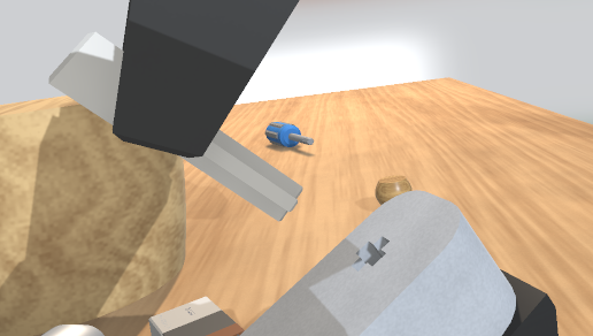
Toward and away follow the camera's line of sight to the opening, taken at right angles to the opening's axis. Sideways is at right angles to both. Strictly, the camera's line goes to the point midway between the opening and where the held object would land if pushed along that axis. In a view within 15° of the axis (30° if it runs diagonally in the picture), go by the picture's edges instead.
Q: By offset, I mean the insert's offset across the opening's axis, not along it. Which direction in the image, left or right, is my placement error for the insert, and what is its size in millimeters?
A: Left, 7 mm
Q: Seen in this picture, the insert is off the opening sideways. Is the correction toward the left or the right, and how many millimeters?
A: Toward the right, 7 mm
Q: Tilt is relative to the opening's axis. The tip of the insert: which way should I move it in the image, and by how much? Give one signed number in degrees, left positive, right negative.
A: 17°
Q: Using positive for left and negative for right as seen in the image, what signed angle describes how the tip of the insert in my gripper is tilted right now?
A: -17°
